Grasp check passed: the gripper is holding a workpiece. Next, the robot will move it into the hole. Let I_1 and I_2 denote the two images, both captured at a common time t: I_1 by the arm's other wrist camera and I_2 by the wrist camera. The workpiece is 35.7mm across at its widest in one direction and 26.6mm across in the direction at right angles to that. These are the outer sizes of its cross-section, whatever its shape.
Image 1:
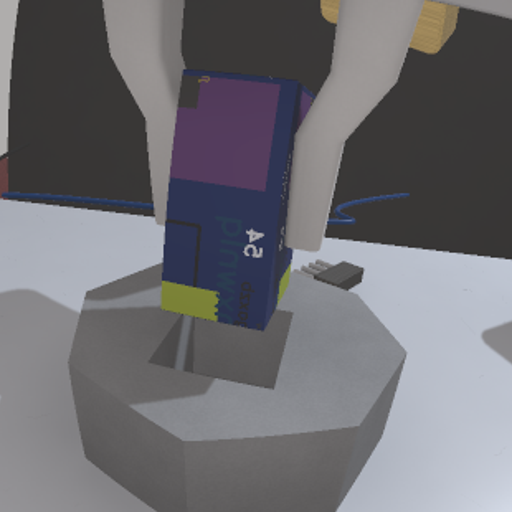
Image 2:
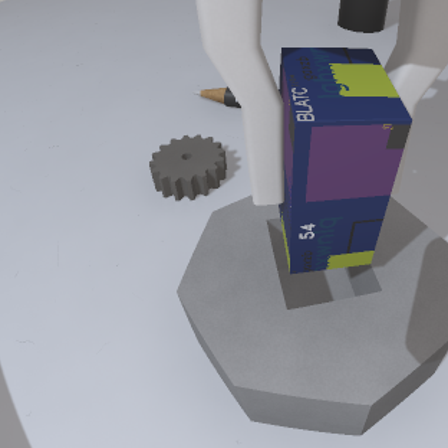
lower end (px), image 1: (230, 296)
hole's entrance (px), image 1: (228, 335)
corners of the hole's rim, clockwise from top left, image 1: (195, 294), (293, 312), (274, 389), (147, 362)
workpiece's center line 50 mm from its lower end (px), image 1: (252, 113)
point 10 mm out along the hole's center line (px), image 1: (230, 305)
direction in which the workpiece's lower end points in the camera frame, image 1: [-0.15, 0.96, 0.22]
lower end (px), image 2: (320, 226)
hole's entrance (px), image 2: (320, 253)
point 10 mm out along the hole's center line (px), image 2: (320, 235)
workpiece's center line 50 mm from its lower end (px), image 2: (336, 104)
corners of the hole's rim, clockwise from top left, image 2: (266, 219), (346, 208), (382, 291), (287, 310)
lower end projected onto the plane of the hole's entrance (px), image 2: (319, 251)
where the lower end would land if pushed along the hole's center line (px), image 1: (227, 337)

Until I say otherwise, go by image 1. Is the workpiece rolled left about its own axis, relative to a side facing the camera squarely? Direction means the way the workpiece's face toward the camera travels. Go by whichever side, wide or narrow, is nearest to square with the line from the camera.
yes

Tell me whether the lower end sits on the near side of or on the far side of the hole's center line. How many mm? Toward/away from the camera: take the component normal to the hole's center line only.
near side, 1.0 mm

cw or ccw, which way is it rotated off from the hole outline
cw

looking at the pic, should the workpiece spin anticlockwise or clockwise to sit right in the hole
anticlockwise

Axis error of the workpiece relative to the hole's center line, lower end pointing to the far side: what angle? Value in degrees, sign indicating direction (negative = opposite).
-6

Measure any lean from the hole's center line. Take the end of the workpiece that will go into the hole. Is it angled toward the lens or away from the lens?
Toward the lens
